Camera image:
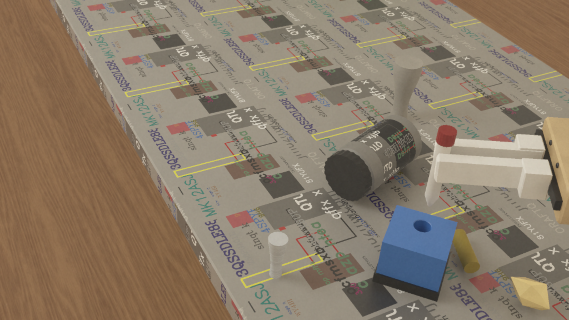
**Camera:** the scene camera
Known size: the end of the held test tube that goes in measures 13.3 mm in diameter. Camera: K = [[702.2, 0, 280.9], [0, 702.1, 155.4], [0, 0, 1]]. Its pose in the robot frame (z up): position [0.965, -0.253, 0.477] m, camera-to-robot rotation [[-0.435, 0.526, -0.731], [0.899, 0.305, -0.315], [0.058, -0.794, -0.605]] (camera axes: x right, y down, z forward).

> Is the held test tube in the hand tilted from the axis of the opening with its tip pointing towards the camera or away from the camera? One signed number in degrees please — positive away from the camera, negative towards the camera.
0

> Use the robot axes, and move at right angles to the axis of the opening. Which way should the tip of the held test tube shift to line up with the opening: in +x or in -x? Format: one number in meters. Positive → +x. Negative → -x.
+0.004

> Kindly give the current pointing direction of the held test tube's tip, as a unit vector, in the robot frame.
[0.00, 0.00, -1.00]

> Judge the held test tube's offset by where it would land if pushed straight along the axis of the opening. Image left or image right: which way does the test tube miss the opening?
Image right

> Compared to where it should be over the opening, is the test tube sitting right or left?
right

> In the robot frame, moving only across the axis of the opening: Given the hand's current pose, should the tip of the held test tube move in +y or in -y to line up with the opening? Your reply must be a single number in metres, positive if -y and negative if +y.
+0.001

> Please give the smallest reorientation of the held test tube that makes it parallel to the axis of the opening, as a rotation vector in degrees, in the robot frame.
[0, 0, 0]
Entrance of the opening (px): [422, 225]
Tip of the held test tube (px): [429, 205]
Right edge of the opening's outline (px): [431, 228]
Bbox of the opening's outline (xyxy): [413, 219, 431, 231]
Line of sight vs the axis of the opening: 49 degrees
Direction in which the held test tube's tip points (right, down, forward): [-0.06, 0.79, 0.61]
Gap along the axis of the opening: 0.024 m
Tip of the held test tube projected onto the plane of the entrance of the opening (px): [424, 224]
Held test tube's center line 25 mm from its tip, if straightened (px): [434, 185]
